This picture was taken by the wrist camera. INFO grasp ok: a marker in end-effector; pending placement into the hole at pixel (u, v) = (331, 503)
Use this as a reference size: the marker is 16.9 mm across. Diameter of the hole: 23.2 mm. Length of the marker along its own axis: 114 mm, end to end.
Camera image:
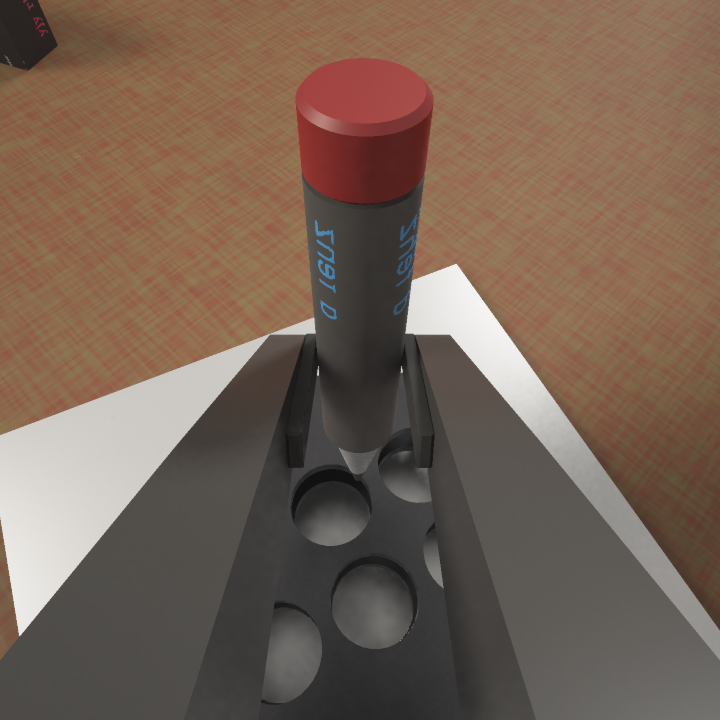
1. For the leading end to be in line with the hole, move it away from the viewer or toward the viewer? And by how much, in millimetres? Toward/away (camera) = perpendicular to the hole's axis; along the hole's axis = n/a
Toward, 7 mm
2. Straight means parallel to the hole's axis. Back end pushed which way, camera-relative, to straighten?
Toward the camera.
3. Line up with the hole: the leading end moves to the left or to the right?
Left
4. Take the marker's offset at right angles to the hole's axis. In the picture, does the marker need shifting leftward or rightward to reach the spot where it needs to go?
It needs shifting leftward.
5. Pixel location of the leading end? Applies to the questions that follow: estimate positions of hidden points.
x=357, y=478
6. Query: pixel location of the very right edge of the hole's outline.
x=372, y=502
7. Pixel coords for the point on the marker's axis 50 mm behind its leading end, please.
x=359, y=381
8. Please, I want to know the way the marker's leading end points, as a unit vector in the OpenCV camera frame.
[-0.01, 0.58, 0.81]
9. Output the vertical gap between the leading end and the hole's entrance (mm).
2 mm
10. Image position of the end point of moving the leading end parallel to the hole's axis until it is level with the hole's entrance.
x=357, y=480
